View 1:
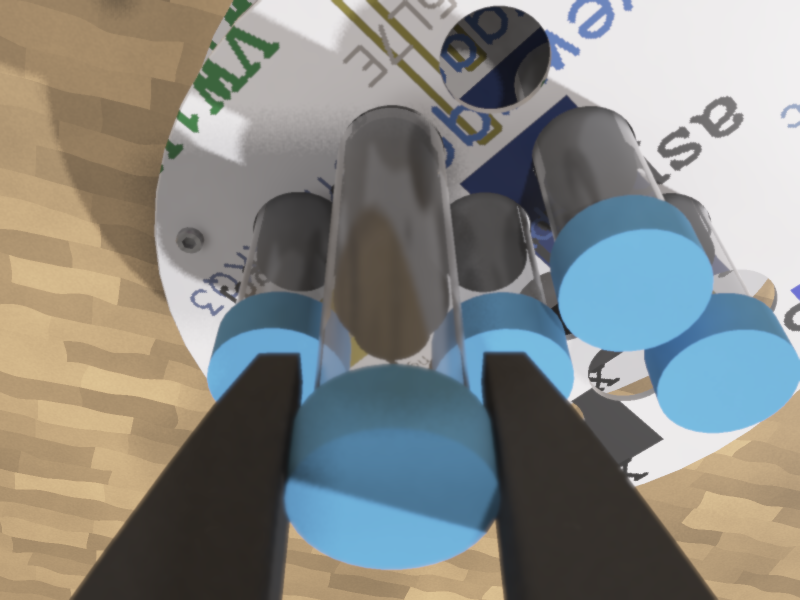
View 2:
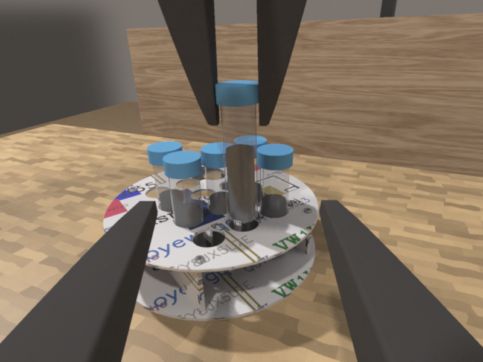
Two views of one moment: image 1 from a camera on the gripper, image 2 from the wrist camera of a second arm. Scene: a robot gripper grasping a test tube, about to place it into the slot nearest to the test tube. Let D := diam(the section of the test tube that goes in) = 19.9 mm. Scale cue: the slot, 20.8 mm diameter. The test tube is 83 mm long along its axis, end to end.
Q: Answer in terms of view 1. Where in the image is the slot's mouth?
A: [392, 153]

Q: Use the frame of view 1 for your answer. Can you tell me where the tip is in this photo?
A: [390, 154]

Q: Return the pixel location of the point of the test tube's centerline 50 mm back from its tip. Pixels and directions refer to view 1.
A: [391, 319]

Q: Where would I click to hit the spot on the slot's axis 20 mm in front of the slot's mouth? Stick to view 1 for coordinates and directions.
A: [391, 205]

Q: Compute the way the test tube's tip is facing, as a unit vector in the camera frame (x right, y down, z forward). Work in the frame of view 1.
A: [-0.01, -0.60, 0.80]

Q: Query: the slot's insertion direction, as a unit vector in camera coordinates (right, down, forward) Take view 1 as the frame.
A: [0.00, -0.61, 0.80]

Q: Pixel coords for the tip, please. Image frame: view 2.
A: [242, 215]

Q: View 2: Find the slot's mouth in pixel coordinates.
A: [243, 223]

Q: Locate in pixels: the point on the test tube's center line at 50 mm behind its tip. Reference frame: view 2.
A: [239, 142]

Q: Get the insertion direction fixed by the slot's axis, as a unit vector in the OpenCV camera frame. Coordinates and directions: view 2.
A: [0.03, 0.91, 0.42]

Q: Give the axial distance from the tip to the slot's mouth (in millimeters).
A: 8.2 mm

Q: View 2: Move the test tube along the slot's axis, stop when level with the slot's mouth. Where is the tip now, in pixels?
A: [242, 226]

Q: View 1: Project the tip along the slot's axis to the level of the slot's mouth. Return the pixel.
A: [391, 135]

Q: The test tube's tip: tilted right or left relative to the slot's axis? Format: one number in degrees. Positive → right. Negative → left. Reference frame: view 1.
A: 0

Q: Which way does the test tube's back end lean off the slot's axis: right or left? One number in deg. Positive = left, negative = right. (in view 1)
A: 0

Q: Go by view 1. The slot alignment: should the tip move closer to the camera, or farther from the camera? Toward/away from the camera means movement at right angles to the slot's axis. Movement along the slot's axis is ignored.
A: farther

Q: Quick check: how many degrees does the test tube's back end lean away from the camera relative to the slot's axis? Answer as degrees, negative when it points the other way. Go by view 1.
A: 0

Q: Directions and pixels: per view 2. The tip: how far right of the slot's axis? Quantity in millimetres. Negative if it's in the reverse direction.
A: -0.5
